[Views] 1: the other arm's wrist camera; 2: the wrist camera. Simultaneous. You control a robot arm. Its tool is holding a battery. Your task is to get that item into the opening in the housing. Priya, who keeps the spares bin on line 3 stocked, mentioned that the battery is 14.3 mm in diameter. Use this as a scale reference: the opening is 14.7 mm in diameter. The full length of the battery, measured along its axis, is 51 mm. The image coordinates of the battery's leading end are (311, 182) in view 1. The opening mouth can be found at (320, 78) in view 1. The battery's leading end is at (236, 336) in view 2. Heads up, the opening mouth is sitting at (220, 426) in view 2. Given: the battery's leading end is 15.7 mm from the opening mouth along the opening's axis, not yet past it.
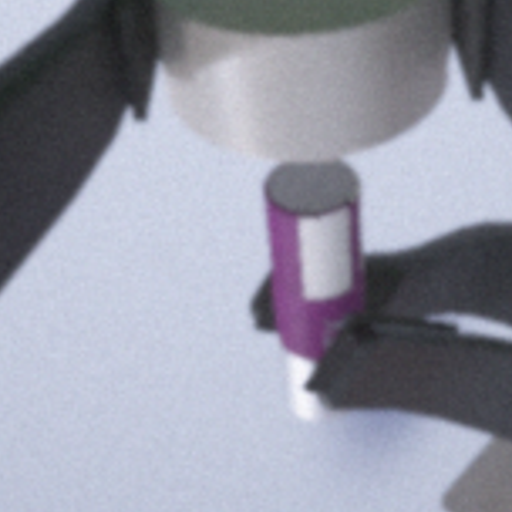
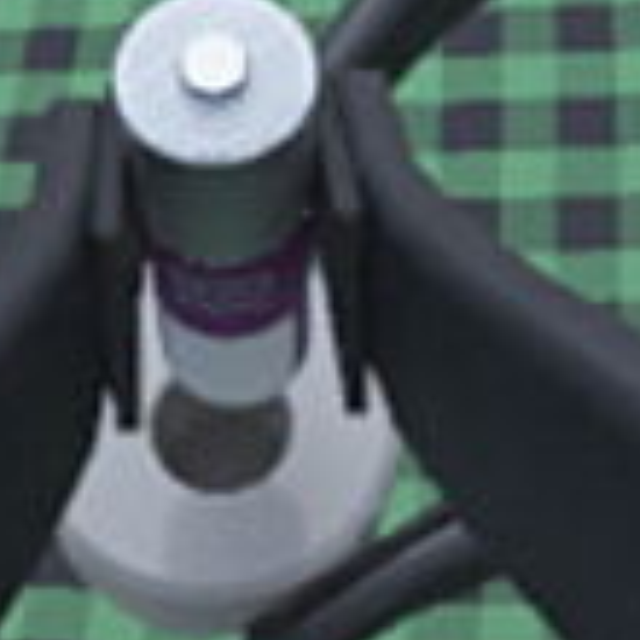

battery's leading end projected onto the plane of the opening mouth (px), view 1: (305, 95)
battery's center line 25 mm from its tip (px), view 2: (227, 224)
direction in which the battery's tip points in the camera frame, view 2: [0.11, 0.55, 0.83]
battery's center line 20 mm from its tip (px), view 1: (318, 277)
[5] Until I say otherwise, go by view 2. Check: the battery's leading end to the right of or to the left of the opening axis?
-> right
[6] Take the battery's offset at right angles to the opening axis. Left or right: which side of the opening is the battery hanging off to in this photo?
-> right
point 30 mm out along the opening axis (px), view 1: (329, 234)
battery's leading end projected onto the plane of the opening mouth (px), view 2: (240, 391)
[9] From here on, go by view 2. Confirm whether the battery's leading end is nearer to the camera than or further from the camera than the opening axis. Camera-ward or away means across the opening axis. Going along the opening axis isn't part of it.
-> further
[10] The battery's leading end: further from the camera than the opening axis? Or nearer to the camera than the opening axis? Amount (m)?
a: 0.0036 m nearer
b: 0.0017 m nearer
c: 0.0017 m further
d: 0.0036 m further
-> d
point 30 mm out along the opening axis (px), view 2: (208, 317)
